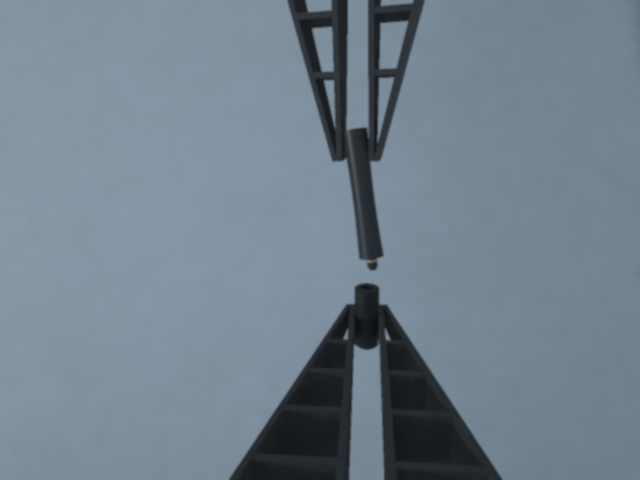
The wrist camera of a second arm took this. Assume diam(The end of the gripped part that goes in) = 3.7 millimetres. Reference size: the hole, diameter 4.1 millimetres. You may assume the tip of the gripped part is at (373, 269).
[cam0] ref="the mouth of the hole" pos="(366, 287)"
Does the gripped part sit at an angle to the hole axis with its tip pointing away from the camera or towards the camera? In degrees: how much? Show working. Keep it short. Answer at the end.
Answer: If it were straight, the gripped part would be seen about 69° from end-on
It's seen about 77° from end-on
Its rear end leans 77 - 69 = 8° away from the camera, so its tip points towards the camera
=> Towards, 8 degrees

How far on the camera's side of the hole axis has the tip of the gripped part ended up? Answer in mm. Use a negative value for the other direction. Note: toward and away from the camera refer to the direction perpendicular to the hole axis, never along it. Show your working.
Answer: Tip at (373, 269), hole at (366, 287)
Gap along the axis ≈ 9.5 mm
Pushed straight in, it lands at (372, 294)
Its miss has a component of 6.9 px towards the camera
Scale that way ≈ 1.09 px/mm
Offset = 6.9 / 1.09 = 6.3 mm
=> 6.3

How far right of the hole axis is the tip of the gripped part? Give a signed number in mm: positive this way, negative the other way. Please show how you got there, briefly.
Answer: Tip at (373, 269), hole at (366, 287)
Gap along the axis ≈ 9.5 mm
Pushed straight in, it lands at (372, 294)
Its miss has a component of 5.9 px right
Scale that way ≈ 2.76 px/mm
Offset = 5.9 / 2.76 = 2.1 mm
=> 2.1

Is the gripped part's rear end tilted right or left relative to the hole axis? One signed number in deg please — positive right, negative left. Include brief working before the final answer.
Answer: Tip at (373, 269)
30 mm back along its center line: (361, 184)
If it were straight, that would be at (374, 184)
The difference has a component of 12.5 px left
At about 2.99 px/mm, that's 12.5 / 2.99 = 4.2 mm
Its rear end leans asin(4.2 / 30) = 8° that way, so its tip points right
=> -8
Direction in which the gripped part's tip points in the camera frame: [0.15, 0.98, 0.14]
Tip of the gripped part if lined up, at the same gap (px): (367, 263)
